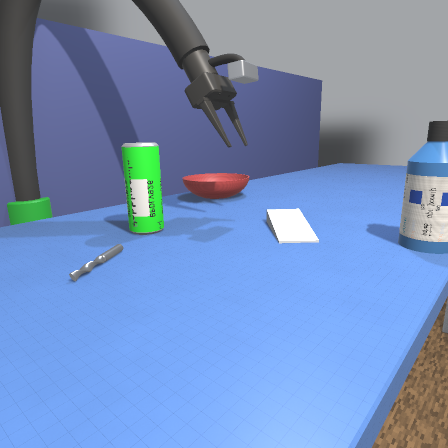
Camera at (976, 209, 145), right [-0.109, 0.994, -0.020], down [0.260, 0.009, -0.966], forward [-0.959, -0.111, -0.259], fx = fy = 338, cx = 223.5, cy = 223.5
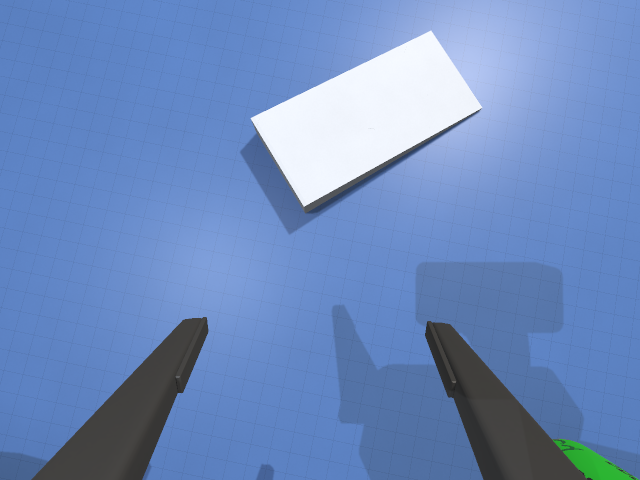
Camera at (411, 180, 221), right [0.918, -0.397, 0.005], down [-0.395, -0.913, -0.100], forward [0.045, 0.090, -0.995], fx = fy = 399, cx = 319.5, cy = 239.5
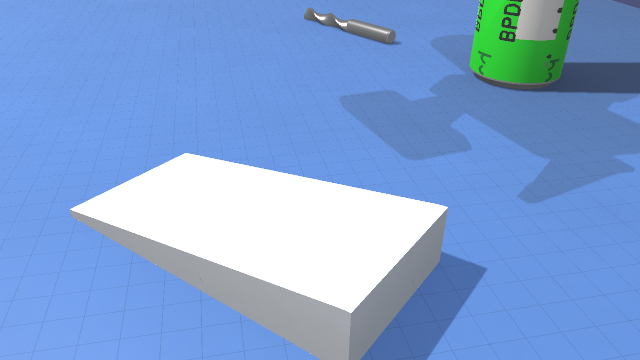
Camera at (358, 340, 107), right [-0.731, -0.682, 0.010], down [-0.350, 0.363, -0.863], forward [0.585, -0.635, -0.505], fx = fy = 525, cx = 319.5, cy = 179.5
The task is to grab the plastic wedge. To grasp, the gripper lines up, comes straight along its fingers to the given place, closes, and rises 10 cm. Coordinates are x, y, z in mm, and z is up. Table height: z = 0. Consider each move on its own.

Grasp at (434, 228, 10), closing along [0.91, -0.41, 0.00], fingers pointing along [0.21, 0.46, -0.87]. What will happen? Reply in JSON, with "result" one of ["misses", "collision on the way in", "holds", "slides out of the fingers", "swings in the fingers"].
{"result": "slides out of the fingers"}

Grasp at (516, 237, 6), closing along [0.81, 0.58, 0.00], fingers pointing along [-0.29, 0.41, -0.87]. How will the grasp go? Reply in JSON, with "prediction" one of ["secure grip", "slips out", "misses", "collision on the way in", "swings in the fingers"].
{"prediction": "slips out"}
